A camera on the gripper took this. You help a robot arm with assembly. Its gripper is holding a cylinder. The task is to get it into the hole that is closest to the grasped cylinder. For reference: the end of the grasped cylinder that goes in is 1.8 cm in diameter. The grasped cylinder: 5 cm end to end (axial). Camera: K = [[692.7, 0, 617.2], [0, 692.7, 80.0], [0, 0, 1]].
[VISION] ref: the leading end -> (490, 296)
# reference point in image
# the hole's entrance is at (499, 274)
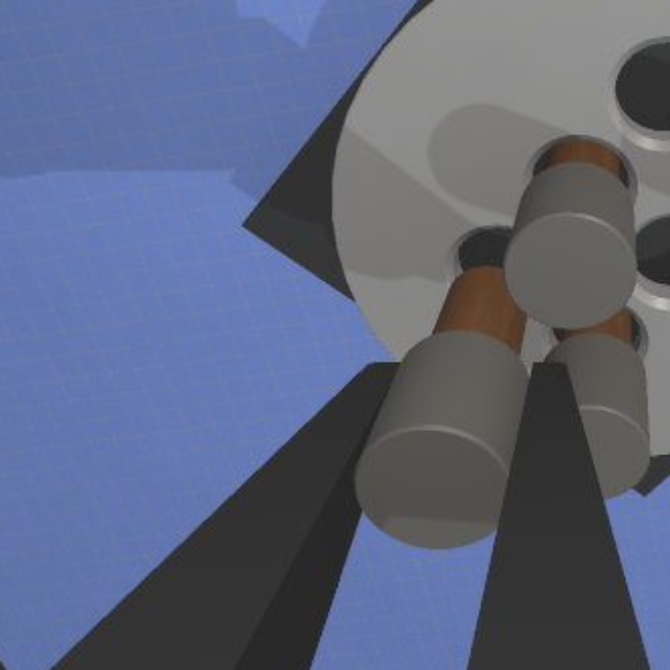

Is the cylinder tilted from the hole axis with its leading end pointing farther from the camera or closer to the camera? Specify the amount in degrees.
0°

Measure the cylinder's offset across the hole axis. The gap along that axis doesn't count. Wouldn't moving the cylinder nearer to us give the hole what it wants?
No

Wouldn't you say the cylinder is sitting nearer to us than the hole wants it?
Yes

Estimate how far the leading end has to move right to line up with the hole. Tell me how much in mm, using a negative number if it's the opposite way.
0.6

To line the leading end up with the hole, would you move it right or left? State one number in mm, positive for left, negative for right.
-0.6
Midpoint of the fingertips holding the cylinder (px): (469, 369)
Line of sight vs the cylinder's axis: 36°
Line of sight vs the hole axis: 34°
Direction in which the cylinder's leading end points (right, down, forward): [0.00, -0.30, 0.95]

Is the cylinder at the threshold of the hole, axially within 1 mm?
No
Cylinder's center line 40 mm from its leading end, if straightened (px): (448, 440)
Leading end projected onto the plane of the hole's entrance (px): (499, 265)
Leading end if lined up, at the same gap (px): (490, 305)
